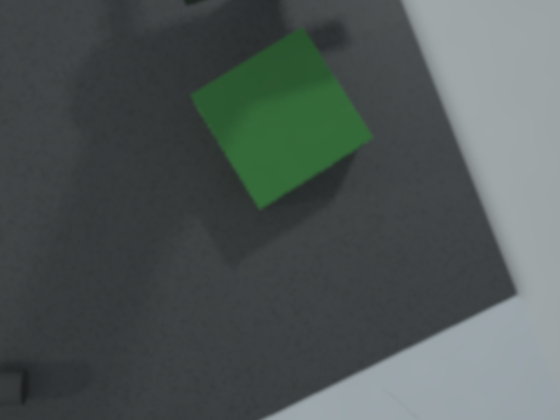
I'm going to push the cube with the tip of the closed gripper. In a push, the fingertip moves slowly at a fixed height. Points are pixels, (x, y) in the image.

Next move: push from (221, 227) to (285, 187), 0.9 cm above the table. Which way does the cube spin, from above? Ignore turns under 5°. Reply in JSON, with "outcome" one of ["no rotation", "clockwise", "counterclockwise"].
{"outcome": "counterclockwise"}

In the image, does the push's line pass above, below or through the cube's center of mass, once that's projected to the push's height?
Below it
